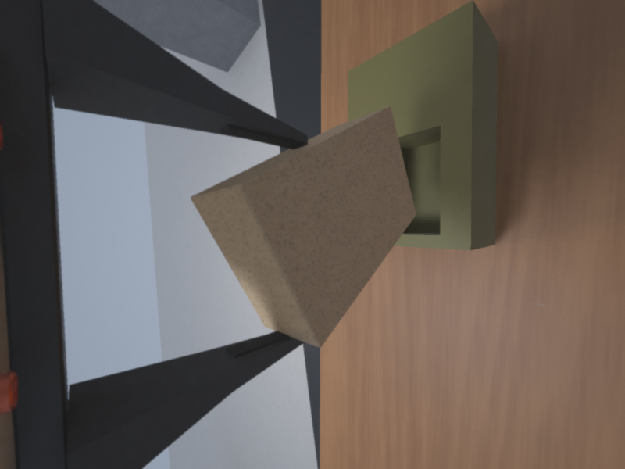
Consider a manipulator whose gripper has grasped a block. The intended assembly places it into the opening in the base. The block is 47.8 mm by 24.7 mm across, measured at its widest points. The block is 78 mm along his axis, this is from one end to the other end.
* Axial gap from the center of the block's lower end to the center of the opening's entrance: 34.6 mm
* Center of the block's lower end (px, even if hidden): (378, 169)
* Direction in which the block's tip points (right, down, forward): [0.58, -0.51, 0.63]
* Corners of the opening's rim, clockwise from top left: (384, 141), (440, 125), (440, 235), (384, 234)
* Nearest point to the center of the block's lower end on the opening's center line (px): (373, 178)
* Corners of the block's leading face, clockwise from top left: (341, 124), (390, 107), (415, 213), (369, 216)
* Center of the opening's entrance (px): (410, 184)
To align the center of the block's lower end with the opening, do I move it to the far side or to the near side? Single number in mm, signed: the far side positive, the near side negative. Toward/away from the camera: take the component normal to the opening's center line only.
1.6
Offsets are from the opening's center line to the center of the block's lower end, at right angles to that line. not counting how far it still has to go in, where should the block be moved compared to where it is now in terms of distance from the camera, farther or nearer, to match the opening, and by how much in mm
farther, 1.6 mm
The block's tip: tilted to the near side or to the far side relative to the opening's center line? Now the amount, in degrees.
Far side, 15 degrees
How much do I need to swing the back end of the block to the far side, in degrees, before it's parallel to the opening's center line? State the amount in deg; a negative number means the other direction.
15
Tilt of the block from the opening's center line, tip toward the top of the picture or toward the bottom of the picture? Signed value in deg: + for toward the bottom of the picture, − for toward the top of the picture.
-25
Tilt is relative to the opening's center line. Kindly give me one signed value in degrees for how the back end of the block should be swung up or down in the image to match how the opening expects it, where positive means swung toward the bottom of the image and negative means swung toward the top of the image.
-25°
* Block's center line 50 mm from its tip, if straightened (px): (291, 149)
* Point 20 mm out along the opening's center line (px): (390, 181)
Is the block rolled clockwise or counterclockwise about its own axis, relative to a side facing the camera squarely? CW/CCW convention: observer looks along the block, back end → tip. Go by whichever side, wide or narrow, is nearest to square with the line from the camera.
Clockwise
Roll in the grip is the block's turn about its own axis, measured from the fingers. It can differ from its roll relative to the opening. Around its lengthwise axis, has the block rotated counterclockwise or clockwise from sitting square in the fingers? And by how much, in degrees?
Counterclockwise, 1 degree
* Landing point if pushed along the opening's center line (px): (415, 177)
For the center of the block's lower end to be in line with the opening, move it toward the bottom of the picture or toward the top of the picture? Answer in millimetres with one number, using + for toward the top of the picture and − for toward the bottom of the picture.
-4.3
